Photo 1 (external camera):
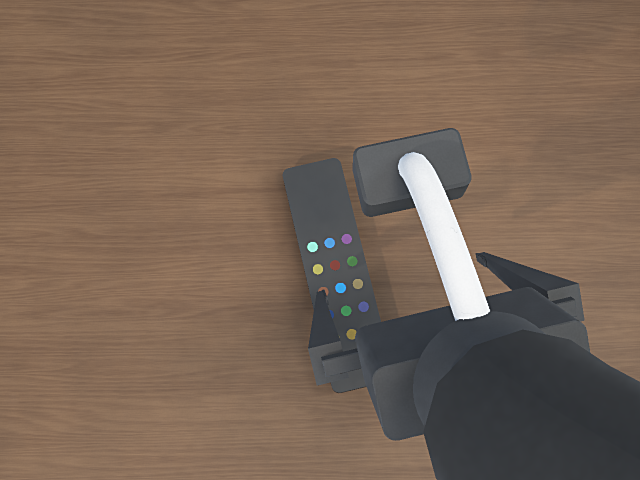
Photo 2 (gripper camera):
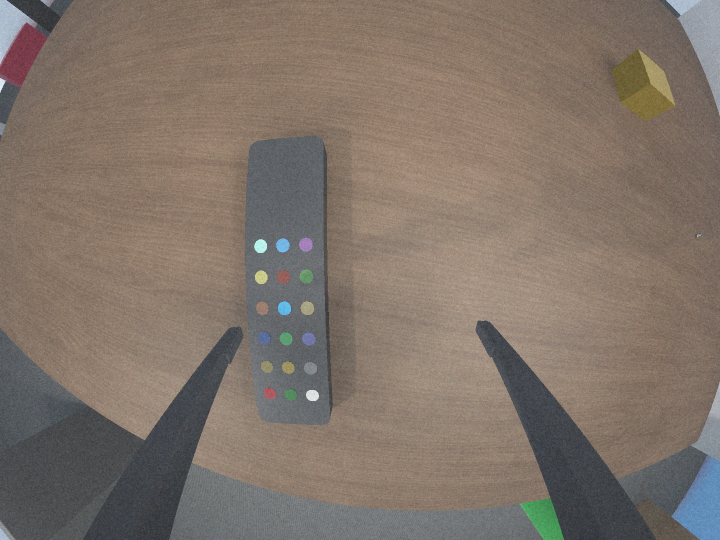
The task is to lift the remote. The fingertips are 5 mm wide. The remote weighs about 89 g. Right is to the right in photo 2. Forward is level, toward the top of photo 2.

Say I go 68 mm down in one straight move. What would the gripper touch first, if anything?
The remote
